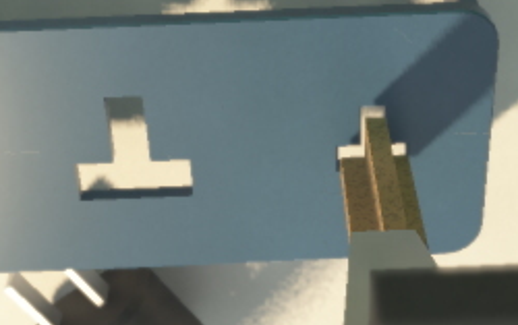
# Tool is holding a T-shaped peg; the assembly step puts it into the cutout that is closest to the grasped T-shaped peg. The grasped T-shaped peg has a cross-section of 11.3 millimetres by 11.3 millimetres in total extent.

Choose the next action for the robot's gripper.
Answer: It's lined up and straight, so guide it straight in.
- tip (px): [374, 146]
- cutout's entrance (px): [372, 138]
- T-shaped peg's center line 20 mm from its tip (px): [386, 212]
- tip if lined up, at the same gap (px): [374, 147]
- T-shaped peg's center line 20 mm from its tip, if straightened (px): [386, 212]
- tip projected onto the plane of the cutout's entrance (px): [373, 138]
